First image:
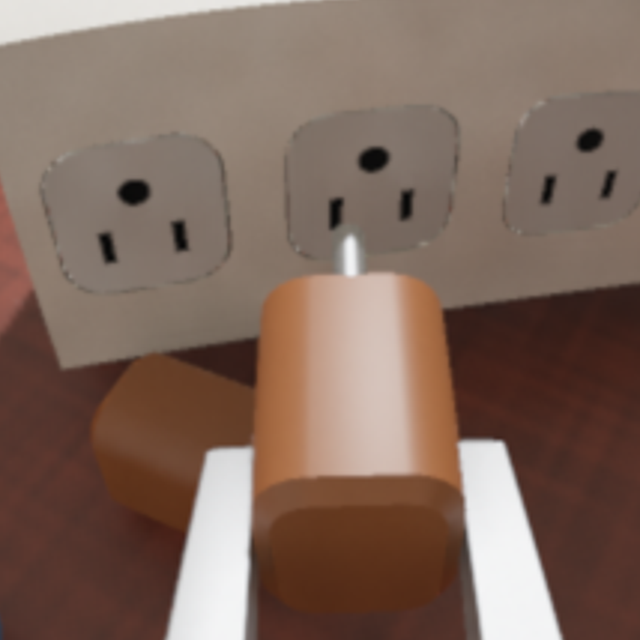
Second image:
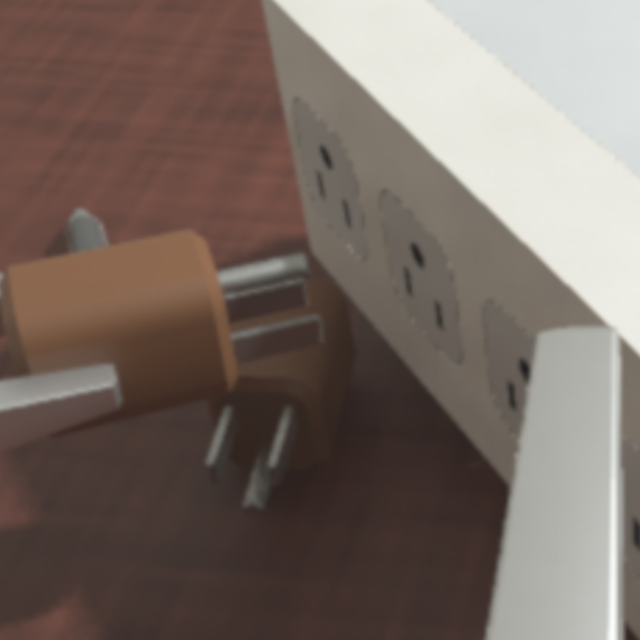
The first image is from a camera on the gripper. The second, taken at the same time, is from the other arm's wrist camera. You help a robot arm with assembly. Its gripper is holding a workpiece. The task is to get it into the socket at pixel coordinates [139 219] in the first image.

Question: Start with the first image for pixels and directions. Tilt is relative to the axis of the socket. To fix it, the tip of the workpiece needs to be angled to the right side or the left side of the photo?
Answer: It needs to be angled to the left side.

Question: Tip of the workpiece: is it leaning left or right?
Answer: Right.

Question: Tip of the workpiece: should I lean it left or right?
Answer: Left.

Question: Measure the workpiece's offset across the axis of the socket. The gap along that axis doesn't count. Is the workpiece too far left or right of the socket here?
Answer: right

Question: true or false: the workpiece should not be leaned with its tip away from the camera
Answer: true

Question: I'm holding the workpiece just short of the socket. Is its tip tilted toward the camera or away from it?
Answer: Away from the camera.

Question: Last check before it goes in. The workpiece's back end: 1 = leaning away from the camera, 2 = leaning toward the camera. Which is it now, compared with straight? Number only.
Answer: 2
